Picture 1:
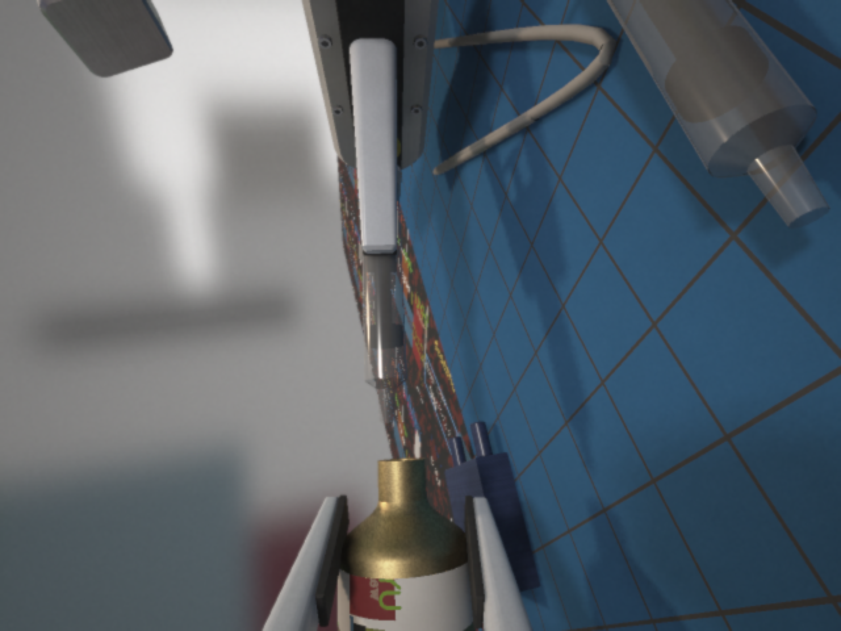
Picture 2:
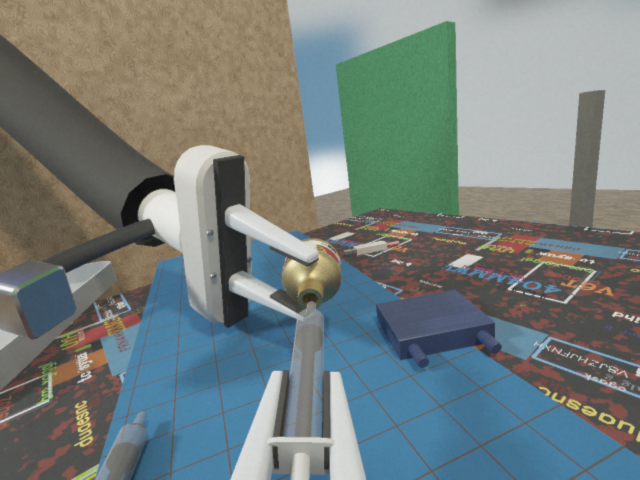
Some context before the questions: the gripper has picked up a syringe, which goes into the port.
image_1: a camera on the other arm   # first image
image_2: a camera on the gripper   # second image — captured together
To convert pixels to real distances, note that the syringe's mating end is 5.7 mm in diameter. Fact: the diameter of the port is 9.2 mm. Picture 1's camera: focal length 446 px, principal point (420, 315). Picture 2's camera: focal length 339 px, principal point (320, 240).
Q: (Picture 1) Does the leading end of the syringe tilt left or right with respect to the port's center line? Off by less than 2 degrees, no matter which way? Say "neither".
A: neither
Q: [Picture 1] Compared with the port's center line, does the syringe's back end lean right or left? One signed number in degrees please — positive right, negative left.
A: 0
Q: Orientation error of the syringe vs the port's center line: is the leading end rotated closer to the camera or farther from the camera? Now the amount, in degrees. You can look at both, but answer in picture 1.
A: 0 degrees
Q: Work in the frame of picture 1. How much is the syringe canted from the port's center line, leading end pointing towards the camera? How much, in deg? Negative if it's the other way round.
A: 0
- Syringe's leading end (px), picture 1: (387, 422)
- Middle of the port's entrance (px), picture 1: (401, 459)
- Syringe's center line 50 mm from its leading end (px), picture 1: (382, 271)
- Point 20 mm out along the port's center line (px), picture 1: (398, 393)
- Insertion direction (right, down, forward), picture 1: [0.05, 0.97, -0.25]
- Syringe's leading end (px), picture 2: (311, 305)
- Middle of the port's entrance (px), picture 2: (310, 299)
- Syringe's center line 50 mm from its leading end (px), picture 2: (306, 375)
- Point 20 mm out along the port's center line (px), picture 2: (308, 320)
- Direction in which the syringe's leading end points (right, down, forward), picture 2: [0.02, -0.39, 0.92]
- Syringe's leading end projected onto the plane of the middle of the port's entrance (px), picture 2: (312, 293)
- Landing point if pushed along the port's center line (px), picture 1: (388, 460)
